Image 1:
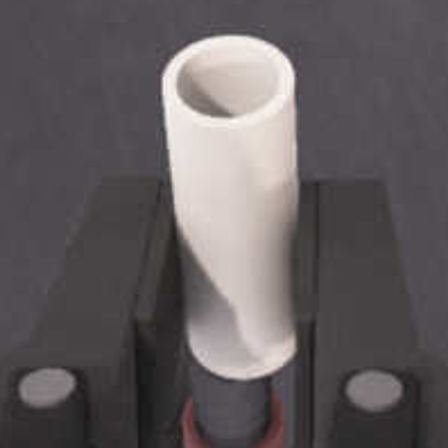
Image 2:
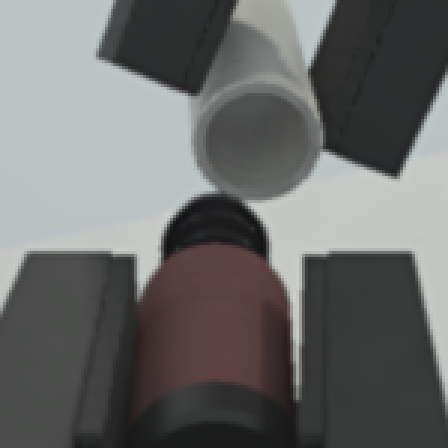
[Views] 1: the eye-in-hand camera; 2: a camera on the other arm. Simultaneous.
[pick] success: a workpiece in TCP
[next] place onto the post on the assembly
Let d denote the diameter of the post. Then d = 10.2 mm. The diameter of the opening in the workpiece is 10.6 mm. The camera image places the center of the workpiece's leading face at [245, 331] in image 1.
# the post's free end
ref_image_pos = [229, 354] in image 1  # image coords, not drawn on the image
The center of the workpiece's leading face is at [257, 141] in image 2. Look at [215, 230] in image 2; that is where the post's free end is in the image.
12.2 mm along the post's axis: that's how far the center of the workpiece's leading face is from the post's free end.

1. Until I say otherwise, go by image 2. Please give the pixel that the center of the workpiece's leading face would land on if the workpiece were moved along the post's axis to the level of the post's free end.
[259, 198]

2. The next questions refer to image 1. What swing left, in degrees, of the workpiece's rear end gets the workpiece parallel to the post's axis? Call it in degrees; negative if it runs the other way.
-1

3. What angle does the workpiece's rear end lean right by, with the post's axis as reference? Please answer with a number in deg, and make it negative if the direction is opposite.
-1

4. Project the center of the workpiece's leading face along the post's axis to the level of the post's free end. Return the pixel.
[247, 388]

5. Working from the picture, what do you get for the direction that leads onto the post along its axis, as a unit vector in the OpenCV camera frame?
[-0.01, 0.77, 0.64]

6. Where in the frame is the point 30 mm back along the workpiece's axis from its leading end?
[232, 150]

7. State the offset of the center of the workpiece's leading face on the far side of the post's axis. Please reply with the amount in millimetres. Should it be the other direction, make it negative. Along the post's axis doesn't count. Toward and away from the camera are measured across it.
-4.9

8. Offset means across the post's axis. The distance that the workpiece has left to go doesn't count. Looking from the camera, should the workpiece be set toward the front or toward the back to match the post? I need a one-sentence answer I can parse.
It should be set toward the back.

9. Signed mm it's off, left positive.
-2.0 mm

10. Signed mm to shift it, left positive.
2.0 mm

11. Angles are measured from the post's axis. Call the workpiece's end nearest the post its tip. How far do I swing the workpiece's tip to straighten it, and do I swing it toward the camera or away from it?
4°, away from the camera

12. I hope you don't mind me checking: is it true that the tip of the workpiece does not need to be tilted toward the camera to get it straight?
Yes

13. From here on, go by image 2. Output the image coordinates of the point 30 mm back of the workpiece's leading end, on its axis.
[240, 41]

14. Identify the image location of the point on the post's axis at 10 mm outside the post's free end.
[215, 182]

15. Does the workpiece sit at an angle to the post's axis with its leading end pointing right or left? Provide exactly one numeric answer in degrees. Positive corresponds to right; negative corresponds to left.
3

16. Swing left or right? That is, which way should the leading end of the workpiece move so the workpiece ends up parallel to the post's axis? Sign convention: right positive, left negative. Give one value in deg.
-3
